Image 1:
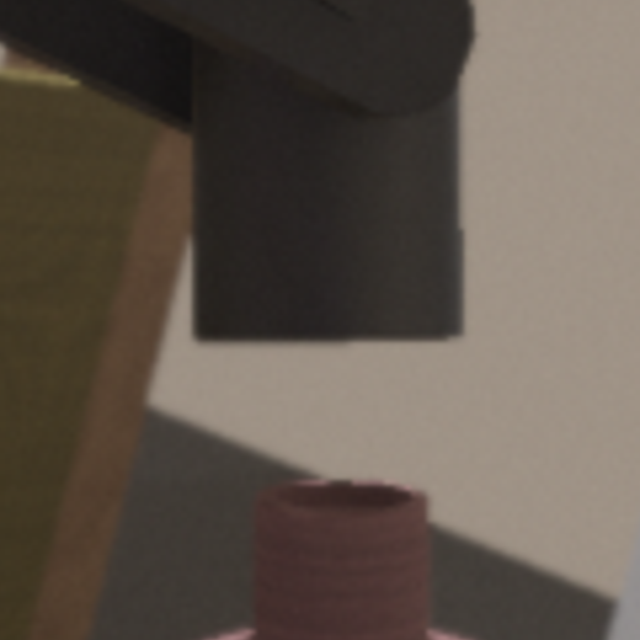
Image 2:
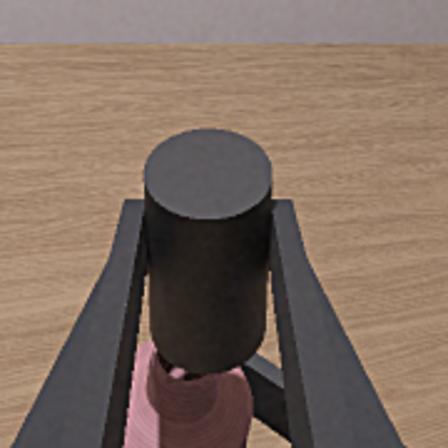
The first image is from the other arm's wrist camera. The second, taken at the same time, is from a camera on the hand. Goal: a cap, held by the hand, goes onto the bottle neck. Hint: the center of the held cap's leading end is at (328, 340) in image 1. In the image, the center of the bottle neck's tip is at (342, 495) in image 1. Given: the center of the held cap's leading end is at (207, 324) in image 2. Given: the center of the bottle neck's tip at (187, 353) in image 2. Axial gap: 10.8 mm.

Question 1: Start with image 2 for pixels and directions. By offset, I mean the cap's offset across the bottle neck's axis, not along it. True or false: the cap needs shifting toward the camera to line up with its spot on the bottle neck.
False

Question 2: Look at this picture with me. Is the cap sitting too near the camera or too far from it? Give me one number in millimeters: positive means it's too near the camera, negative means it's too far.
+2.3 mm
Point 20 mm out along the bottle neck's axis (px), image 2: (200, 268)
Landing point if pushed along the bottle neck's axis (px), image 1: (325, 504)

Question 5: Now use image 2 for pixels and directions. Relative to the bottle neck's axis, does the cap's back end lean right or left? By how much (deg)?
Left, 6 deg
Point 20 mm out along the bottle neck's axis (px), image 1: (348, 197)
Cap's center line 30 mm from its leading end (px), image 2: (208, 176)
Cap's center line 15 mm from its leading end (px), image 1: (327, 112)
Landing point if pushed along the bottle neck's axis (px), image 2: (200, 368)

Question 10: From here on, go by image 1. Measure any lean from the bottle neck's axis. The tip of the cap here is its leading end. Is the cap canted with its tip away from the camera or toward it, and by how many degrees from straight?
Tip toward the camera, 6°

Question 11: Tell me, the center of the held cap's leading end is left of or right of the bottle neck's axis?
Left

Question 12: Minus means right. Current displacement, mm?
1.1 mm
